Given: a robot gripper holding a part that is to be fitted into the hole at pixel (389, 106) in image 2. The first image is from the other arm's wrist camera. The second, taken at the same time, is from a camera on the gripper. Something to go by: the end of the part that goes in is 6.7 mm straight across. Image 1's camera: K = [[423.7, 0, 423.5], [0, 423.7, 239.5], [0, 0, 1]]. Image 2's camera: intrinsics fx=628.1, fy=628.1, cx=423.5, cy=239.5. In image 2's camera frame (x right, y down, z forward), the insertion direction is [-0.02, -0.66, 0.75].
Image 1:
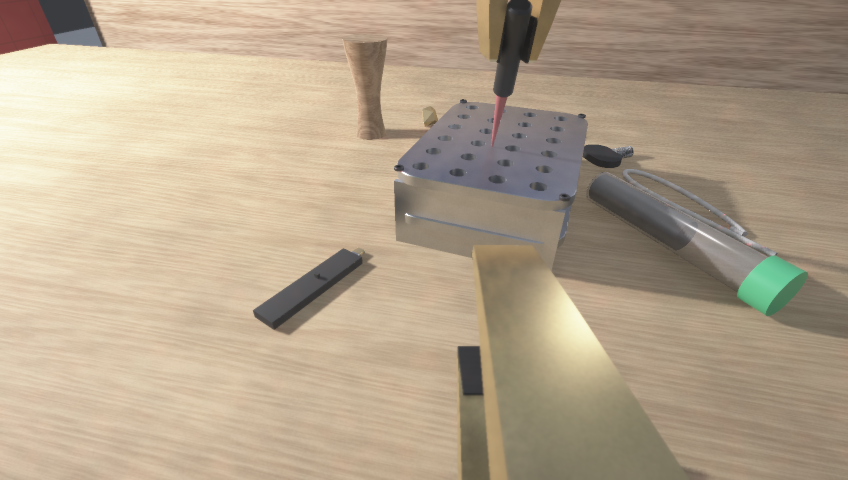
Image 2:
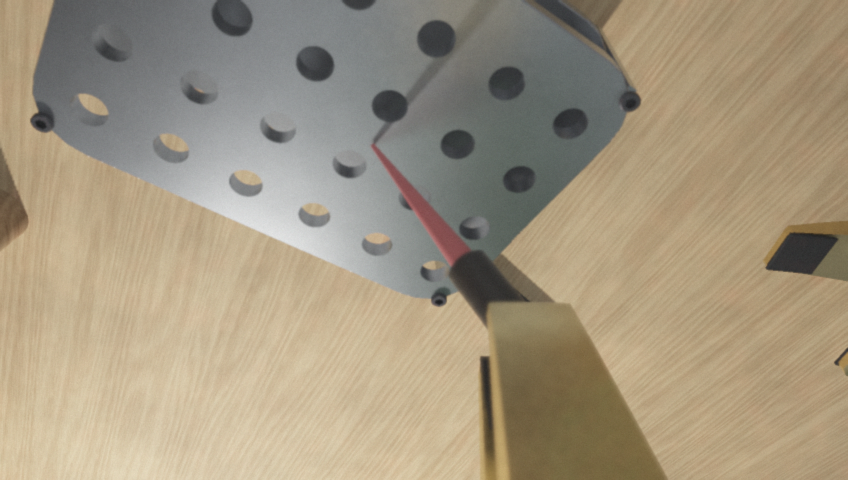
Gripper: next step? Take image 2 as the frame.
Swing the part's back end 30° left and 6° toward the camera, pivoting on its tip. Move the part 4.1 mm right and 12.7 mm toward the camera. Then push it straight in.
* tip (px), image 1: [492, 146]
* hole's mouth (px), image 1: [512, 148]
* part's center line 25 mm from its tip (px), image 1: [497, 120]
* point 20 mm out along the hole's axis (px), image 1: [517, 117]
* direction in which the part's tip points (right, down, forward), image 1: [0.03, 0.40, 0.92]
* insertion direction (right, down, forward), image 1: [-0.01, 0.81, 0.58]
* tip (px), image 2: [372, 145]
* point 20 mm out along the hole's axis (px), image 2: [387, 145]
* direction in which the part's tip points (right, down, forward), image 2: [-0.51, -0.67, 0.54]
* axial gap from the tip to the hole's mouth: 0.5 mm
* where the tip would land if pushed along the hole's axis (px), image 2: [372, 144]
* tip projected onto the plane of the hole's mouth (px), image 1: [491, 146]

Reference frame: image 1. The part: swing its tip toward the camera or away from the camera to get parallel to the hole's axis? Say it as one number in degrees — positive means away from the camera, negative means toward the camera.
-31

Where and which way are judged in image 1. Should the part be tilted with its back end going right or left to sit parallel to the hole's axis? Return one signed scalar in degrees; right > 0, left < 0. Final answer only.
-4

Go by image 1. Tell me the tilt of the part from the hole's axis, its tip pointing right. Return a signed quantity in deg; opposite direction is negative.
-4
